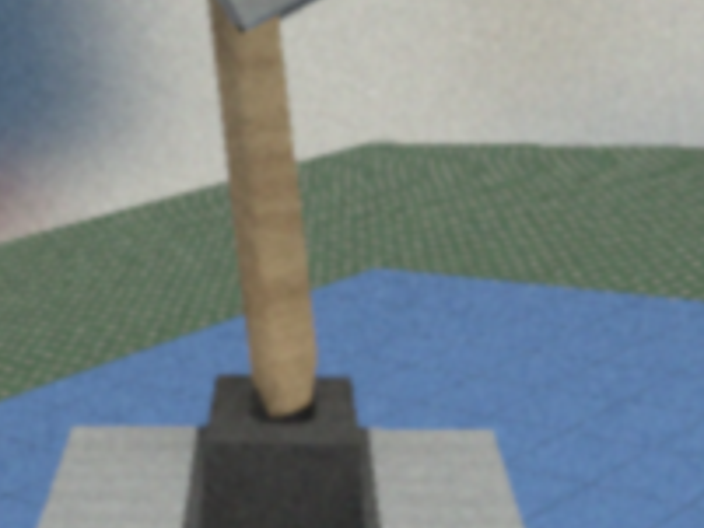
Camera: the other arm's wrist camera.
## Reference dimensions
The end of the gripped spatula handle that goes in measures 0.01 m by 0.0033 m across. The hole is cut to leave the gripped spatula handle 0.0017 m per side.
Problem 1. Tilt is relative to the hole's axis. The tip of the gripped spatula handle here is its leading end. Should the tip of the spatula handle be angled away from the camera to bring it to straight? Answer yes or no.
yes

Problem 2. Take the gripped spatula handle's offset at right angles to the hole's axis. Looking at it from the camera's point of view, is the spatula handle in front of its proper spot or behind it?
front

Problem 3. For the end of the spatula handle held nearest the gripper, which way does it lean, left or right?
left

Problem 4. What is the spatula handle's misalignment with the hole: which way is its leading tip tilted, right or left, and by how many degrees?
Right, 7 degrees

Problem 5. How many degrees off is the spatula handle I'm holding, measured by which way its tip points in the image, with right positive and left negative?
7°

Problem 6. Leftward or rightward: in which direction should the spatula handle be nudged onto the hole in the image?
Leftward

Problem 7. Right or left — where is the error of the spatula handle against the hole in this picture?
Right
